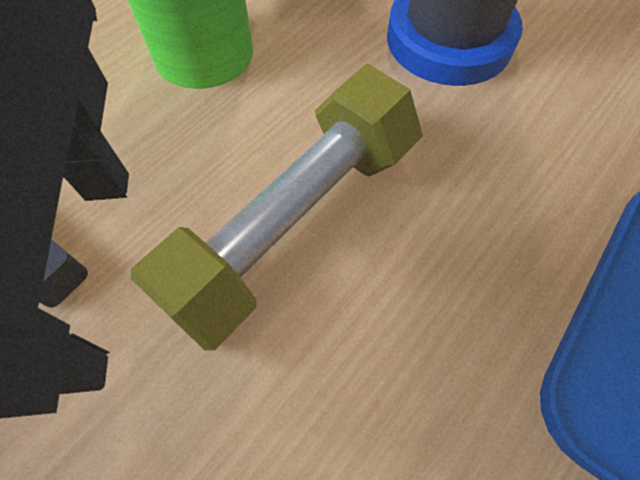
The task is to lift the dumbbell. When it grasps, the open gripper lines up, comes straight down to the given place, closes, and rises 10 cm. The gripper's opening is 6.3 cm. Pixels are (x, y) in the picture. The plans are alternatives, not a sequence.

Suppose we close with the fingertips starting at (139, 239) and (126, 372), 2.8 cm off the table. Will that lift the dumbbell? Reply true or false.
false

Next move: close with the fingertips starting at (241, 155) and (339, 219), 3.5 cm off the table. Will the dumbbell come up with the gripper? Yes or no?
No

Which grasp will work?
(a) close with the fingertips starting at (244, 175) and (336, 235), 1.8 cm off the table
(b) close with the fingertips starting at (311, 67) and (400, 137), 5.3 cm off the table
(a)

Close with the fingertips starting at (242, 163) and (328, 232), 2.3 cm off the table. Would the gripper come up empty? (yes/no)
no

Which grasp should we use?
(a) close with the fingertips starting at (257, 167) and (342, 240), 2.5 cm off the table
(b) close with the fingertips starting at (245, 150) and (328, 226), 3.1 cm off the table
(a)

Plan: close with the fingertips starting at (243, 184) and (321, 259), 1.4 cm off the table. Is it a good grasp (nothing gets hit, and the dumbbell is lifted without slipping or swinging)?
Yes.
